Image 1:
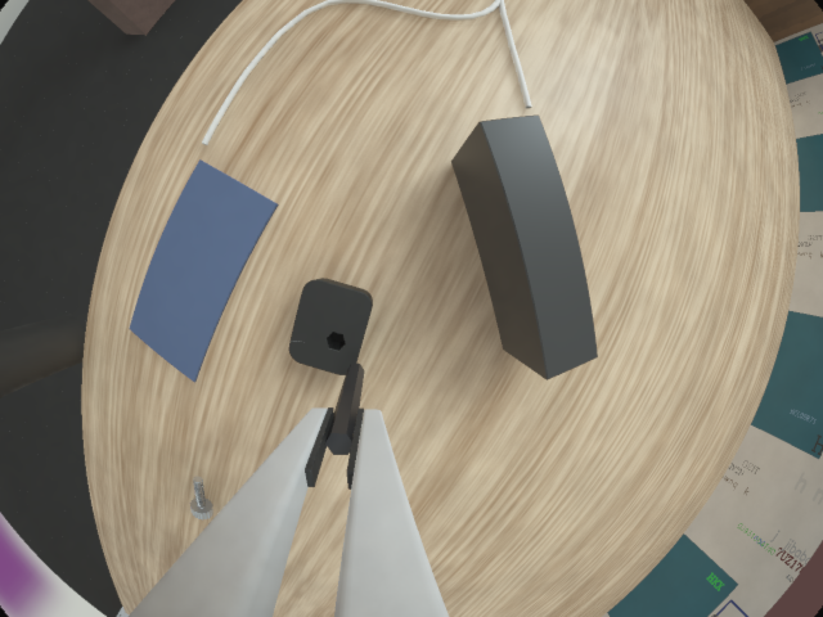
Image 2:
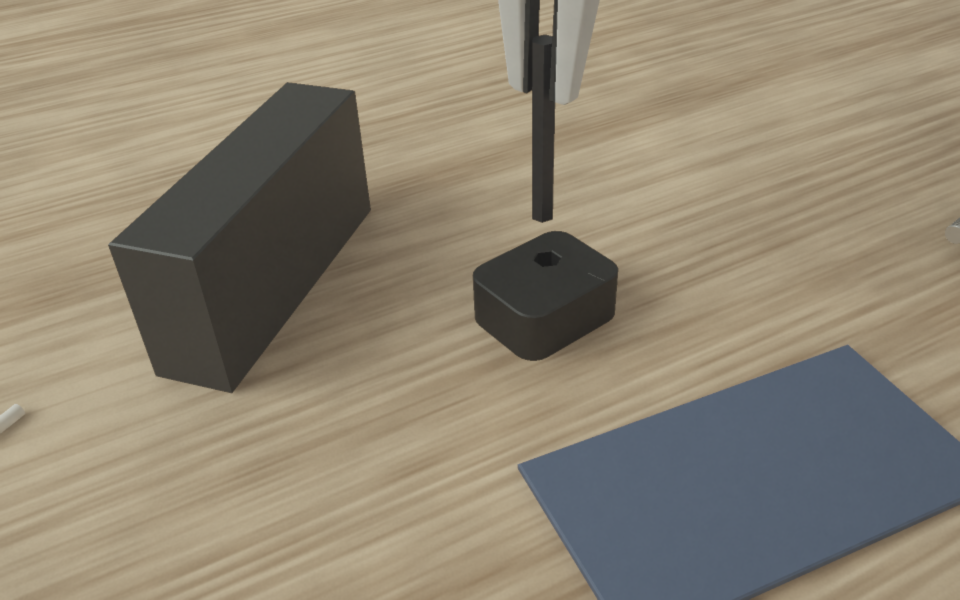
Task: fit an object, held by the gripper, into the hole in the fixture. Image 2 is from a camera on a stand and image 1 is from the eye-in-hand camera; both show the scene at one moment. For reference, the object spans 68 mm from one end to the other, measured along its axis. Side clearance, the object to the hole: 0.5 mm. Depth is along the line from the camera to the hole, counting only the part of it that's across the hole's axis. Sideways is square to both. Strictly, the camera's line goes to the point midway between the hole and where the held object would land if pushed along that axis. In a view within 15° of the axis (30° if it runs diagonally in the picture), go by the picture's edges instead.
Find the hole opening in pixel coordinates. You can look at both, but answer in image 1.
(335, 341)
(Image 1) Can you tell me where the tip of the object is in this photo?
(355, 370)
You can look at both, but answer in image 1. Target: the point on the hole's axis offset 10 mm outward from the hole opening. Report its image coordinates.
(332, 346)
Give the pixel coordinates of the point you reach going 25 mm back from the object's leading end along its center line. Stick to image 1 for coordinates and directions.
(351, 389)
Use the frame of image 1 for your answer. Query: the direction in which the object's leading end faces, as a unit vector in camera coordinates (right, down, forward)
[-0.10, -0.13, 0.99]
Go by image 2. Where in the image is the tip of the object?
(542, 216)
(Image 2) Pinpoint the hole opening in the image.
(547, 258)
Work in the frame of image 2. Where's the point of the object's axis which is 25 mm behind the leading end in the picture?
(543, 157)
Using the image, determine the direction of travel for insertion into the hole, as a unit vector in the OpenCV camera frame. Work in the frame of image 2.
[0.03, 0.77, 0.63]
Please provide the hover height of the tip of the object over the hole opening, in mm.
7
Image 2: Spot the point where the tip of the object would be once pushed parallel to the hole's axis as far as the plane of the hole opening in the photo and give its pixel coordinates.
(542, 232)
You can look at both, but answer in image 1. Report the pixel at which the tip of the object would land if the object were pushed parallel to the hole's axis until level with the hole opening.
(356, 366)
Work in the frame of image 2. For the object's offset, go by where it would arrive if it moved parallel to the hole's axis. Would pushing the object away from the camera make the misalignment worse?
Yes
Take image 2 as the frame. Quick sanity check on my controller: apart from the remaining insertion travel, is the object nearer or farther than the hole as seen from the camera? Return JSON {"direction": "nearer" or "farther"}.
{"direction": "farther"}
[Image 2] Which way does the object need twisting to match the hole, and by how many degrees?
Clockwise, 16°
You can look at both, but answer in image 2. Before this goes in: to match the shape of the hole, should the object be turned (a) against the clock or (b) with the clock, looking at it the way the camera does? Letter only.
b
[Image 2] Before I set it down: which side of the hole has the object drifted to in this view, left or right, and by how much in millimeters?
Left, 2 millimeters
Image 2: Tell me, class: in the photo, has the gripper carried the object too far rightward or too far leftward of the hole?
It has carried it too far leftward.
